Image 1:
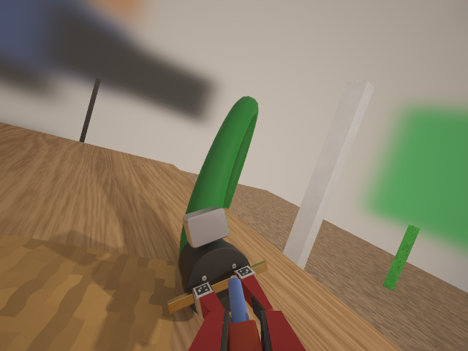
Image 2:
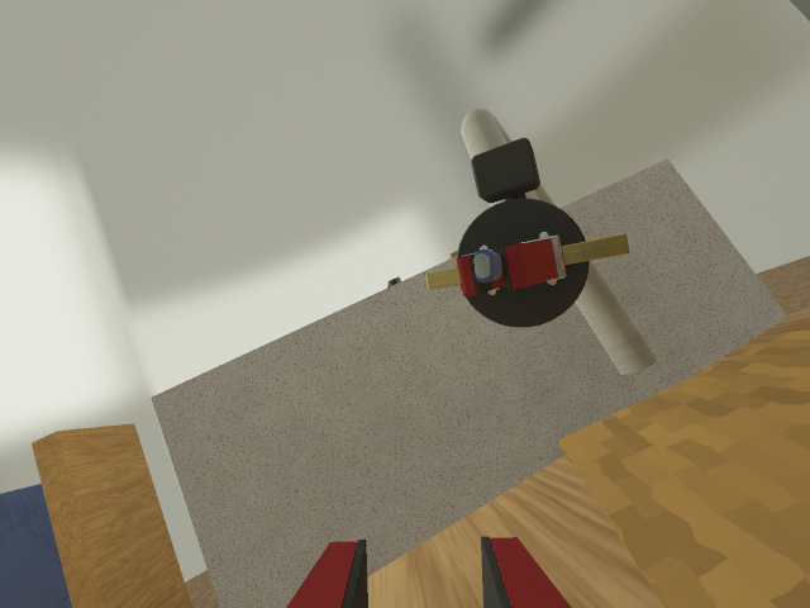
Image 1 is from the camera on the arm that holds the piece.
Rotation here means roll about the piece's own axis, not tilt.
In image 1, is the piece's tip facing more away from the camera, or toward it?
Away
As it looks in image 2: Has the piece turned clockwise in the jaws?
Yes
